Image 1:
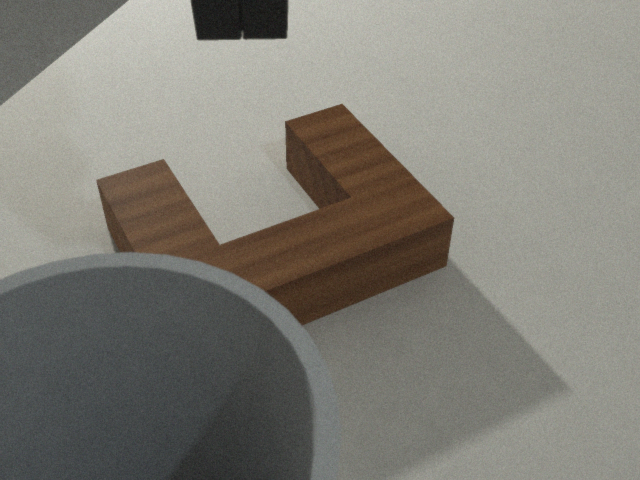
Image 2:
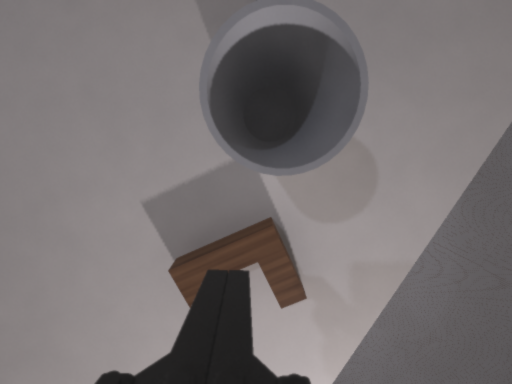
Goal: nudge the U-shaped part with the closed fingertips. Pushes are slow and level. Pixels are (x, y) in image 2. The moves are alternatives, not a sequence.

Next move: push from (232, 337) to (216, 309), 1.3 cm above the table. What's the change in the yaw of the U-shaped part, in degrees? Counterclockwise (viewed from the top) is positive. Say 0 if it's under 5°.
-15

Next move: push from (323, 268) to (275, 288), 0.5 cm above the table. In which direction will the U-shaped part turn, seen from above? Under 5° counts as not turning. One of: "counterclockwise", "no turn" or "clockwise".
clockwise

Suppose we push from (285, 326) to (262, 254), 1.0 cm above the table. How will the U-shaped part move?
It slides, and turns counterclockwise by about 30° (seen from above).
